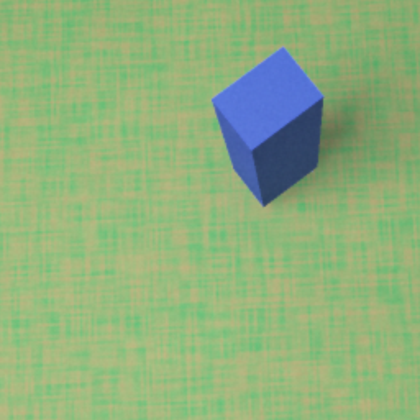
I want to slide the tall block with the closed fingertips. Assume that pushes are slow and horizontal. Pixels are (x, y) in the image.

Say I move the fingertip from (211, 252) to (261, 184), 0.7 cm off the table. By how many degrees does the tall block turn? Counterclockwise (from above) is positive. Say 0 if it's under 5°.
0
